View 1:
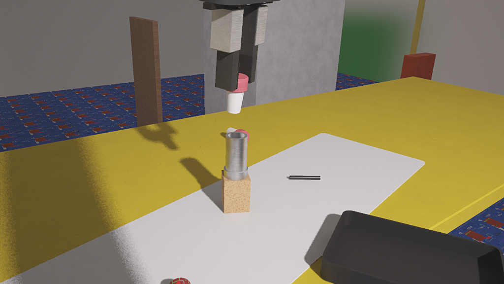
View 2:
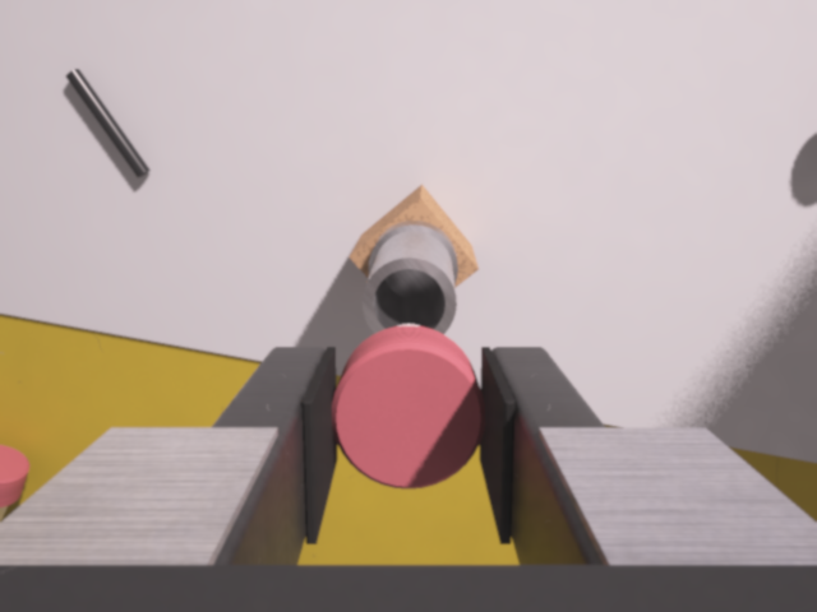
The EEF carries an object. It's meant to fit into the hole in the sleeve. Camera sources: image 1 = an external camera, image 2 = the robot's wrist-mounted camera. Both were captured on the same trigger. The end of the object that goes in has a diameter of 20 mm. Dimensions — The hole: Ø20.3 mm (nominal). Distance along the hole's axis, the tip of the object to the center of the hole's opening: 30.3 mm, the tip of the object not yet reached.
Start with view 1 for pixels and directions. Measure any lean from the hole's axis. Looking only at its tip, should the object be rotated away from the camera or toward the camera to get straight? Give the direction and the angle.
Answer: Toward the camera, 4°
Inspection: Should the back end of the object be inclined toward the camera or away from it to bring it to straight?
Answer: The back end should be inclined 4° away from the camera.
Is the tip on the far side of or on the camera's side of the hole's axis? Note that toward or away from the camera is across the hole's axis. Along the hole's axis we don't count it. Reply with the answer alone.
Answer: Far side
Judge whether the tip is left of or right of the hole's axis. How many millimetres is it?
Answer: Left, 4.2 mm
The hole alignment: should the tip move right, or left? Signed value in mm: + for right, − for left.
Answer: 4.2
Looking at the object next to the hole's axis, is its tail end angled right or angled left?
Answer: Right
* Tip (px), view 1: (233, 111)
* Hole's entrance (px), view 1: (236, 135)
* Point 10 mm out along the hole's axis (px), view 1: (236, 127)
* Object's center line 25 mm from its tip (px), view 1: (235, 91)
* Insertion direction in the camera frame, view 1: [-0.03, 0.93, 0.36]
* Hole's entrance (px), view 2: (409, 304)
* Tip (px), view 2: (408, 356)
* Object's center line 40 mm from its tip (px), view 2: (408, 412)
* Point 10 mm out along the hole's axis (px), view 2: (408, 314)
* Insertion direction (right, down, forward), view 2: [0.03, -0.27, 0.96]
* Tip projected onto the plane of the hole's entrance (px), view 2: (411, 319)
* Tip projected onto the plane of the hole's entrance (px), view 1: (233, 134)
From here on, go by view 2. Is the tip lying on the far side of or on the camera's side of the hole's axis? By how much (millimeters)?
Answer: Far side, 4.4 mm
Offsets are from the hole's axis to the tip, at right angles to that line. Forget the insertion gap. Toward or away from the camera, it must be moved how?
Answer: Toward the camera
